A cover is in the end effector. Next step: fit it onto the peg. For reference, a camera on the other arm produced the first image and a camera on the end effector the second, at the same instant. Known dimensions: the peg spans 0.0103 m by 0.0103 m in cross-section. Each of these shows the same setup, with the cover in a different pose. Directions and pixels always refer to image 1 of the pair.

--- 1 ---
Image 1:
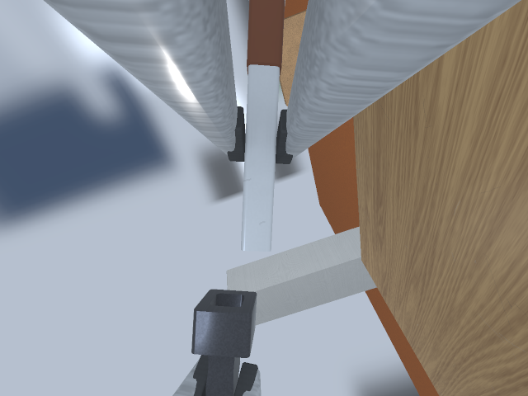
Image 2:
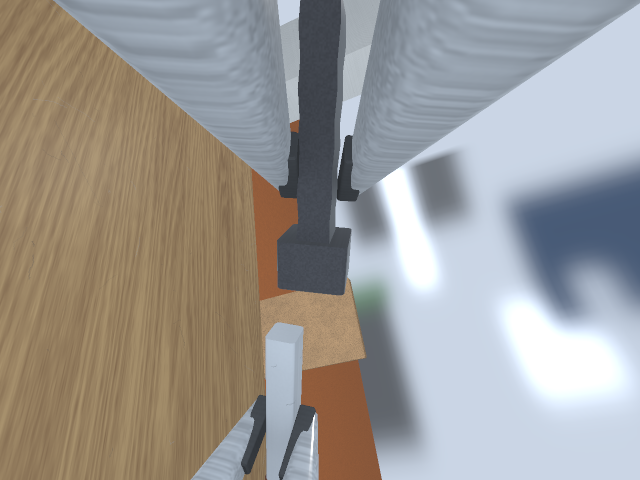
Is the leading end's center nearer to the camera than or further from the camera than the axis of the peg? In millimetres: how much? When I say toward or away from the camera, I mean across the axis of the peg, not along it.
Further, 2.3 mm

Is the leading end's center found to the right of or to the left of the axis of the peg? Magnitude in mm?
Left, 9.1 mm

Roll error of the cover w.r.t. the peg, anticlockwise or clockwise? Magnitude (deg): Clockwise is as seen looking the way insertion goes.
Anticlockwise, 5.0°

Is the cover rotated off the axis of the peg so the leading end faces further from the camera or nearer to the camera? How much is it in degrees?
Further, 3.5°

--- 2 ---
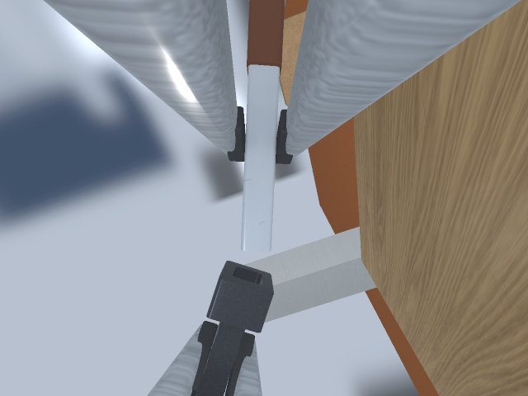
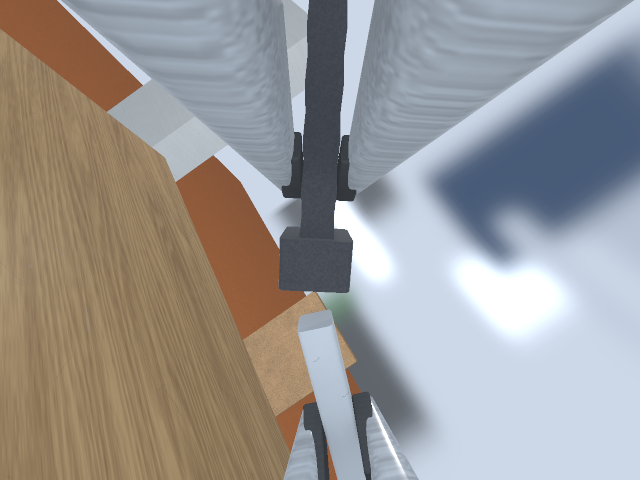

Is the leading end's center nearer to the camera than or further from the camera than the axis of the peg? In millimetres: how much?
Further, 3.5 mm

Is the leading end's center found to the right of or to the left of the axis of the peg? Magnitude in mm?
Left, 2.4 mm

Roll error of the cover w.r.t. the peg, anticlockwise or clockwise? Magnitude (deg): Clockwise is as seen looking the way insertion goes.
0.0°

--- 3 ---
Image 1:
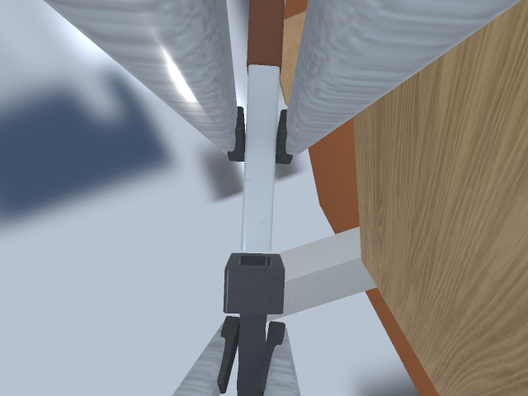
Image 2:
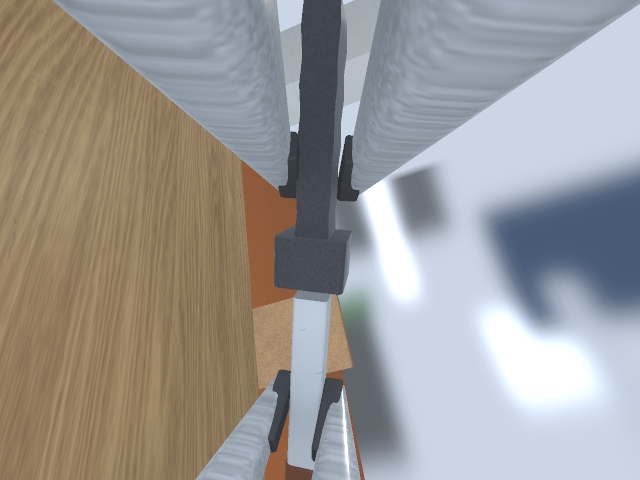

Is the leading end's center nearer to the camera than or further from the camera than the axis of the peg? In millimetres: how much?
Nearer, 0.2 mm

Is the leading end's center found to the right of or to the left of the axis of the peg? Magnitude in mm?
0.0 mm

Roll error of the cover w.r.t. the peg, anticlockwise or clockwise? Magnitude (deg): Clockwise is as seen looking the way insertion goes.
0.0°

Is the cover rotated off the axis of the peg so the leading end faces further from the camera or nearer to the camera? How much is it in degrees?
0.0°

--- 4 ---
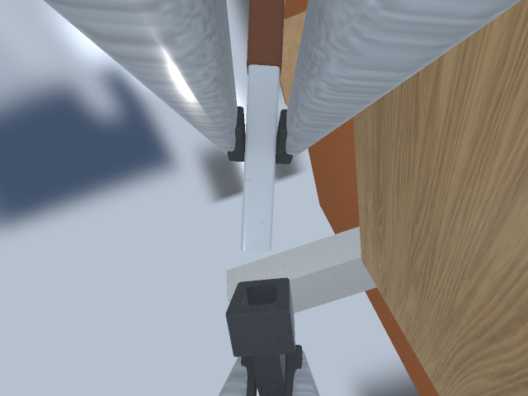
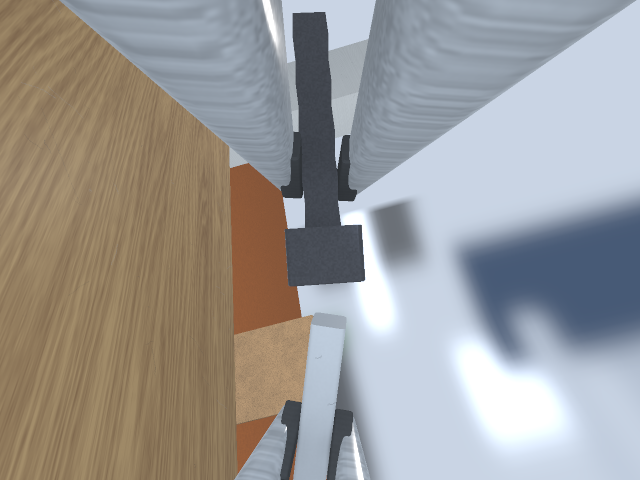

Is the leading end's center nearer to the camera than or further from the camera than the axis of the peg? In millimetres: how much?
Nearer, 6.2 mm

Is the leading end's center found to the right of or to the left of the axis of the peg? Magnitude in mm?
Right, 2.2 mm

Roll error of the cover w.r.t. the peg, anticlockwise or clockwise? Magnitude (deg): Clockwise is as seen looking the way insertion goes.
Anticlockwise, 7.6°

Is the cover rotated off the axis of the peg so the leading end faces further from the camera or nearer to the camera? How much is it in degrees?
Nearer, 6.9°

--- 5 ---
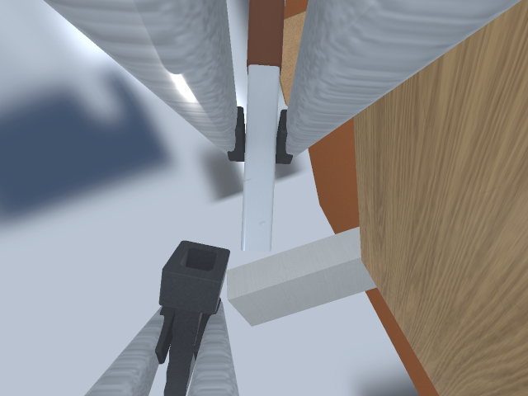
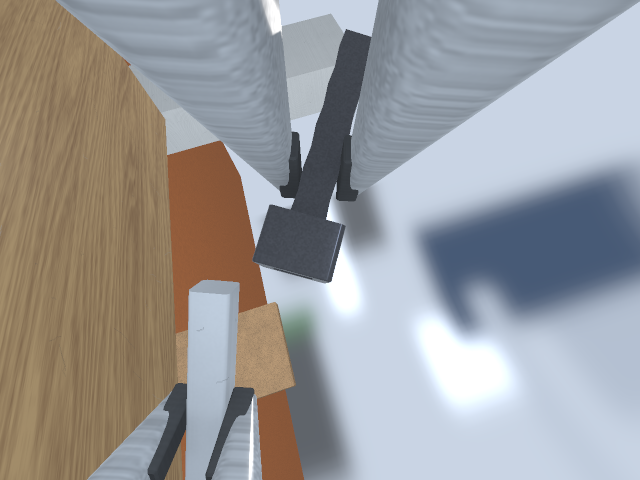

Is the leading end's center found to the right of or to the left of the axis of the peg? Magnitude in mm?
Left, 19.5 mm

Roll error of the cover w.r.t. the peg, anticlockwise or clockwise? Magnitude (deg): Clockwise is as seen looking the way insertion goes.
0.0°

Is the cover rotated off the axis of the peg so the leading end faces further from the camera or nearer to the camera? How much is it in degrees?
Nearer, 19.5°
